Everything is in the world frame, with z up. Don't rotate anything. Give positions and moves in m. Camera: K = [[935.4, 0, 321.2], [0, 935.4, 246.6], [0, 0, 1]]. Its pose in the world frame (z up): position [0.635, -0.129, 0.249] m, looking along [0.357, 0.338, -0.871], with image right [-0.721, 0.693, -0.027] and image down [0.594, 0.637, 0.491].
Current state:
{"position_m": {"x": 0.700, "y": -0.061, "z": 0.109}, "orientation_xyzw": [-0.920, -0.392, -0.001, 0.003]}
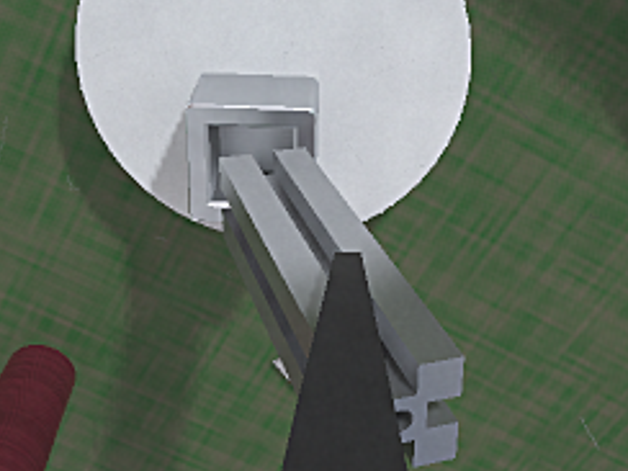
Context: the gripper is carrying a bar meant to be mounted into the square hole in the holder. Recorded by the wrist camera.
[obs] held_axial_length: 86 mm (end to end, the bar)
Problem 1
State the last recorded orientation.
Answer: [-0.920, -0.392, -0.001, 0.003]
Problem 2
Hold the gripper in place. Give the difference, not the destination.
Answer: {"x": 0.000, "y": 0.000, "z": 0.000}
